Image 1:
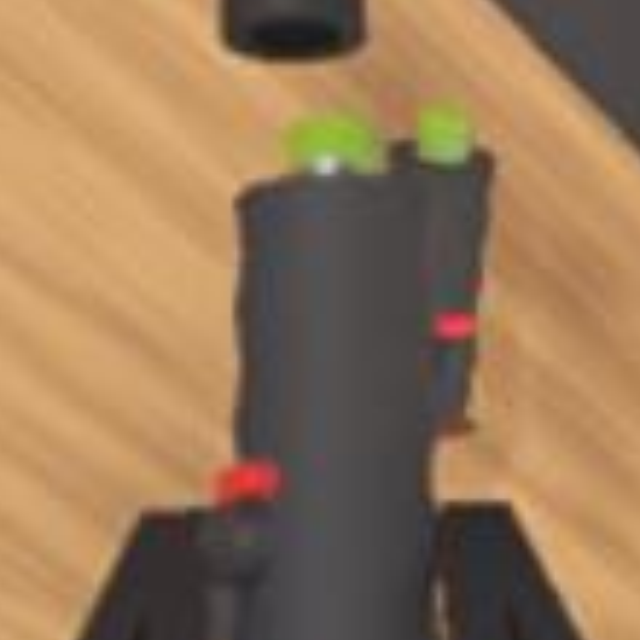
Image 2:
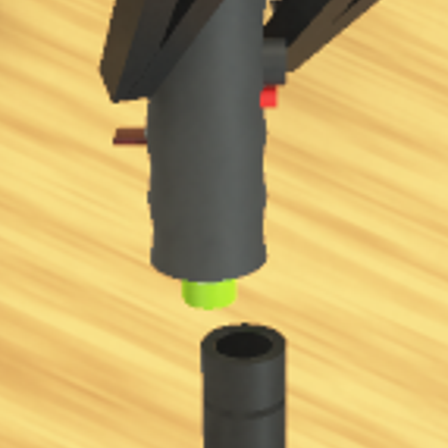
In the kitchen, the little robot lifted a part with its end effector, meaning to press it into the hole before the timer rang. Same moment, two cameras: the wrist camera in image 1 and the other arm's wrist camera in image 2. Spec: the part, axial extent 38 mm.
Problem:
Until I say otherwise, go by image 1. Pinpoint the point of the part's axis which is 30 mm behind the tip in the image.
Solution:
(336, 593)
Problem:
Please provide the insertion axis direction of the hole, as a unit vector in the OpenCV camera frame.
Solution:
[-0.03, -0.92, 0.40]
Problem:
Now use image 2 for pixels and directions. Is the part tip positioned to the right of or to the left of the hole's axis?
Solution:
Left
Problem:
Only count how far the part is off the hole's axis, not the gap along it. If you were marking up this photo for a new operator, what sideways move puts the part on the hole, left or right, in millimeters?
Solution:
Right, 3.8 mm
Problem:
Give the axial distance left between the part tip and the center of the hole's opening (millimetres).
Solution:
5.3 mm
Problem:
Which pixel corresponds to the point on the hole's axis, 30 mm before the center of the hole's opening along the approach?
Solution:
(241, 89)
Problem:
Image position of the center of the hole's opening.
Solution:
(243, 343)
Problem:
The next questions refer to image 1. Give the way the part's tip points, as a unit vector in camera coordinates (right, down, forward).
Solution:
[-0.03, -0.92, 0.40]
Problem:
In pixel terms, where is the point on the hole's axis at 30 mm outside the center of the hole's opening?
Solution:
(294, 498)
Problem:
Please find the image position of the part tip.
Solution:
(332, 128)
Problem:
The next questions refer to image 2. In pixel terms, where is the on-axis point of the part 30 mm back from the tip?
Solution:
(204, 37)
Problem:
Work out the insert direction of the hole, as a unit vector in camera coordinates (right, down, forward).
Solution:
[-0.01, 0.93, 0.36]
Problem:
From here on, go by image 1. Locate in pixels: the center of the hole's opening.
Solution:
(293, 39)
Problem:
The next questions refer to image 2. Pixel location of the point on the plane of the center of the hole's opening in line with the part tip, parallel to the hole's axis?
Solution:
(210, 338)
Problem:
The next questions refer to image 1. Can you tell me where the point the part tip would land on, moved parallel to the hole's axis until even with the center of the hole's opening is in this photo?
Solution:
(331, 55)
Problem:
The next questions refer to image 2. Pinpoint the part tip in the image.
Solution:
(209, 297)
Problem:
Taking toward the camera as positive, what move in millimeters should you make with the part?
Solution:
1.3 mm
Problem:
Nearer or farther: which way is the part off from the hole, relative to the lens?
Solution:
Farther
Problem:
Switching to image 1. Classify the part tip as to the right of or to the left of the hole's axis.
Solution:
Right
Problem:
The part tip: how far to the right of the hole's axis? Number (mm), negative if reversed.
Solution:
2.5
